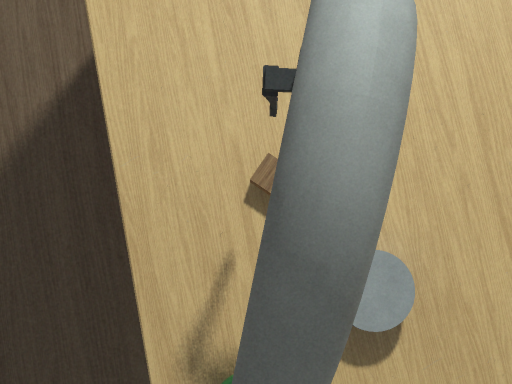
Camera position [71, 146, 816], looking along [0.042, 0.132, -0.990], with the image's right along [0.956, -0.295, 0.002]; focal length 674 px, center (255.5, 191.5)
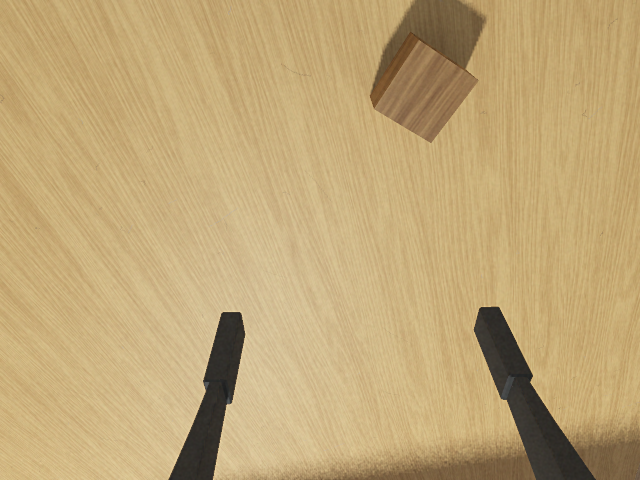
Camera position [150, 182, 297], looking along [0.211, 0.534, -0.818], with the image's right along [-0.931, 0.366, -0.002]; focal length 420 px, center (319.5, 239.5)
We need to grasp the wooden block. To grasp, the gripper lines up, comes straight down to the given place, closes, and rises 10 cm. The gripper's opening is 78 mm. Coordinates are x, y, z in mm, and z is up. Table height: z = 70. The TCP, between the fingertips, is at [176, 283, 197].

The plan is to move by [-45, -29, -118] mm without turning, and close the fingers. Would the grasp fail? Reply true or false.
false
